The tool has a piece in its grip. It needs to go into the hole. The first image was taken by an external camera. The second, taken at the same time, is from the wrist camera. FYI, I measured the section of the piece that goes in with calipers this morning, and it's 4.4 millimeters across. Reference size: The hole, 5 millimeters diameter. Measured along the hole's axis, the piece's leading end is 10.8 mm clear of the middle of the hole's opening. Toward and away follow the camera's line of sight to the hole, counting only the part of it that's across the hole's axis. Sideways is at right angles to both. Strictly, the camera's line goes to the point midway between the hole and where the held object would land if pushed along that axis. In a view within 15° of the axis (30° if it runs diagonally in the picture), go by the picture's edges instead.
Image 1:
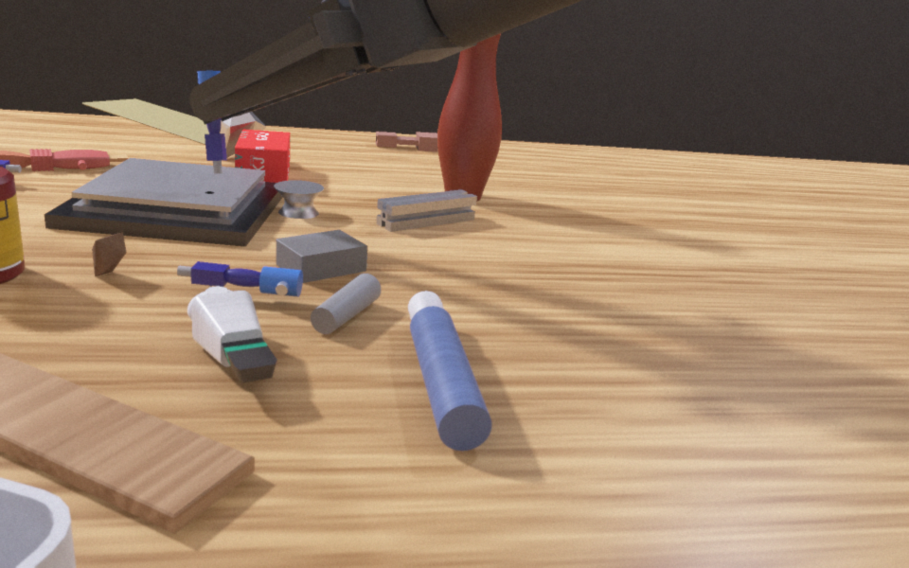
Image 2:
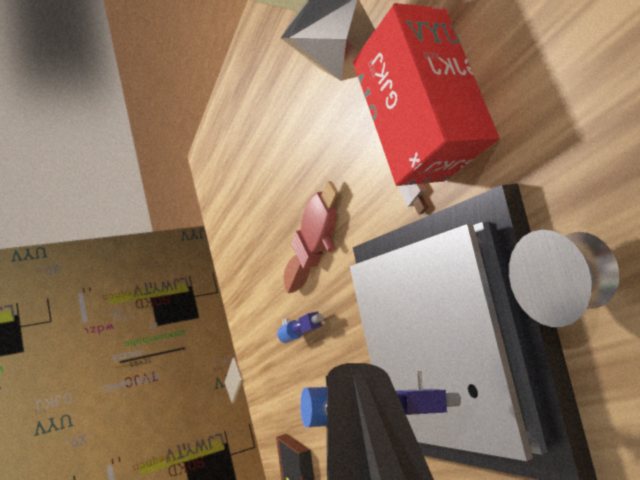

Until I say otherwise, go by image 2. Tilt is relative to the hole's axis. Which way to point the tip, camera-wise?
Away from the camera.

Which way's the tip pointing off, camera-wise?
Toward the camera.

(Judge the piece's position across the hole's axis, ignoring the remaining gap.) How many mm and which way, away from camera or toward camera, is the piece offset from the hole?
4.5 mm toward the camera.

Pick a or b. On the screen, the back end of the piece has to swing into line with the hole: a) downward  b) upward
a

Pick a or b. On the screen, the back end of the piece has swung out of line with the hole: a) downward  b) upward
b

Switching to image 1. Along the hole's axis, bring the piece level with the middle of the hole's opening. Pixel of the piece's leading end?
(218, 193)

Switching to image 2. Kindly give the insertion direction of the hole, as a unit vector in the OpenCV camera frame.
[0.88, -0.12, 0.47]

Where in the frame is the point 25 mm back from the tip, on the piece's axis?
(388, 403)

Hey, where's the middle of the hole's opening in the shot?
(472, 391)

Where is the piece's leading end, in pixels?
(457, 399)

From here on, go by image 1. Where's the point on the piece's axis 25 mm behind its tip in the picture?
(213, 125)

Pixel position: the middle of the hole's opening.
(209, 192)

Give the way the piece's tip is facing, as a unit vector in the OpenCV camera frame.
[0.03, 0.98, 0.19]

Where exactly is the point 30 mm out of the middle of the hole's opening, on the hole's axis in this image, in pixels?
(208, 136)

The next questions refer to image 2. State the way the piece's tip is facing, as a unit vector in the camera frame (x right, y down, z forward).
[0.95, 0.05, 0.32]

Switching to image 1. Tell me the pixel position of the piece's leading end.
(218, 173)

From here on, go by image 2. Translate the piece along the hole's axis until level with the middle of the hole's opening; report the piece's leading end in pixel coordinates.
(482, 391)

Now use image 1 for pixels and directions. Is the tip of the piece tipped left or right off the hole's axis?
Right

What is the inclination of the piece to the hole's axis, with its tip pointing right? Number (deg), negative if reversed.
+4
